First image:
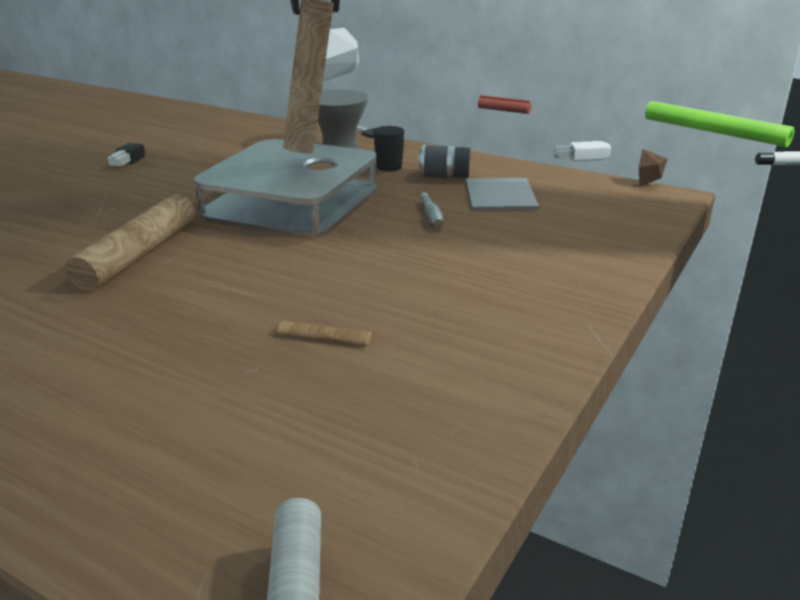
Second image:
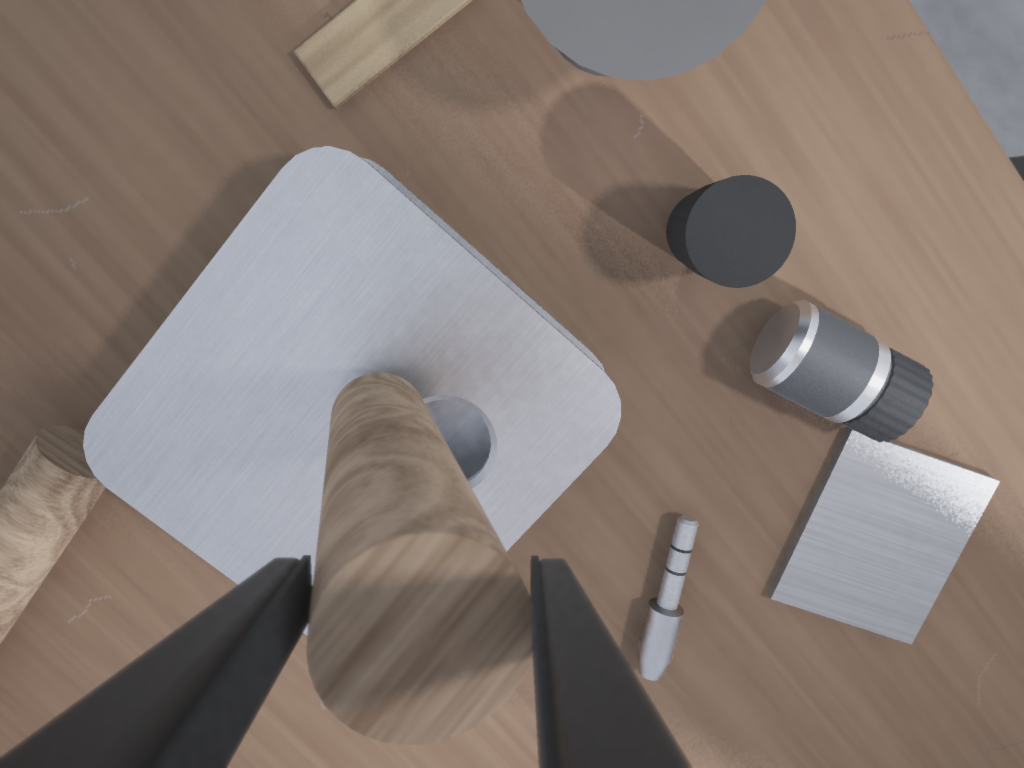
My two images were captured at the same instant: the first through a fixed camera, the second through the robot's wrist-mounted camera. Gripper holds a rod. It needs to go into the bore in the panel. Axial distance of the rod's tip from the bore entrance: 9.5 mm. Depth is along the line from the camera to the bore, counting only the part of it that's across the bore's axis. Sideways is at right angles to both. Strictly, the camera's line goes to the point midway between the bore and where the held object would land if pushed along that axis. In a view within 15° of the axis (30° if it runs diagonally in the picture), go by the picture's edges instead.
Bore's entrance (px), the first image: (321, 163)
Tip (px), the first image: (298, 149)
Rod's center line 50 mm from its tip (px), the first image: (307, 81)
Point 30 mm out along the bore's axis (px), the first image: (318, 124)
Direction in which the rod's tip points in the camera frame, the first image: [-0.18, 0.91, 0.37]
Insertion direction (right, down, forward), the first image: [0.01, 0.87, 0.49]
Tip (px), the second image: (379, 418)
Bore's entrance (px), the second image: (444, 446)
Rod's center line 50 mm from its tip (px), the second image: (391, 479)
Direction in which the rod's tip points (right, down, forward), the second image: [-0.22, -0.17, 0.96]
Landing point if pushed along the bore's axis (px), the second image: (385, 408)
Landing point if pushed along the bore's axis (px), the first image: (299, 161)

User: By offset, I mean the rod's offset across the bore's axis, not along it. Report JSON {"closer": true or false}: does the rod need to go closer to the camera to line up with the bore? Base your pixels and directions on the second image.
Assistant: {"closer": false}

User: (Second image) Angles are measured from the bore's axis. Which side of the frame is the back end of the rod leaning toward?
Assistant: Right

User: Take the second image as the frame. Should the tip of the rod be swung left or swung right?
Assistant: It should be swung right.

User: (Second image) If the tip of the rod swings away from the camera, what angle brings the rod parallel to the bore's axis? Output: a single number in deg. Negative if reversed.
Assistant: -9

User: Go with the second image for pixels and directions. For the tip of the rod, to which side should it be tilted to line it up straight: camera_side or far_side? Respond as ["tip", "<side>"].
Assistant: ["tip", "camera_side"]
